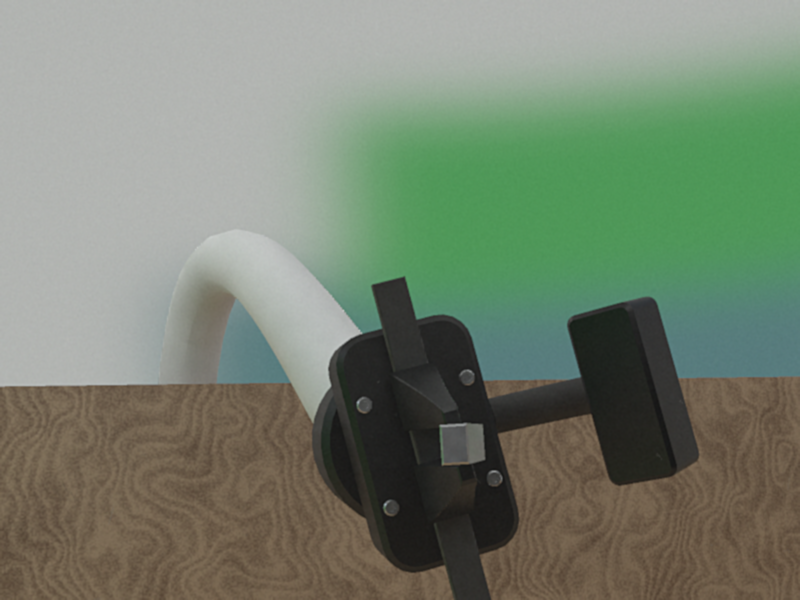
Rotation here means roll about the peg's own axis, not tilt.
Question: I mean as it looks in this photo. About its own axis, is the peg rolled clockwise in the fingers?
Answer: Yes
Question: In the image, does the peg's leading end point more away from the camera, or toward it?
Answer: Toward
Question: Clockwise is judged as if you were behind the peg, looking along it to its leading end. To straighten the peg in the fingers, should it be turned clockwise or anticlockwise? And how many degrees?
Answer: Clockwise, 10.8°
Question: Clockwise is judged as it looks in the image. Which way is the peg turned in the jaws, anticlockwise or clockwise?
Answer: Clockwise
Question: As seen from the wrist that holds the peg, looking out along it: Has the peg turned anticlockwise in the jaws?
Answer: Yes
